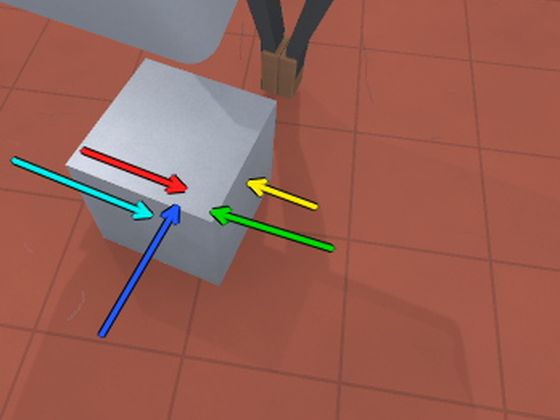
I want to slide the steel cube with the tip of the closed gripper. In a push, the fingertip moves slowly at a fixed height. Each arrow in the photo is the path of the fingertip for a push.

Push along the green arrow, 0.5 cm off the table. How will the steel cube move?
It slides along with almost no turn.

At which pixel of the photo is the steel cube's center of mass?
(183, 174)

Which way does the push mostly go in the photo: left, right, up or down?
left
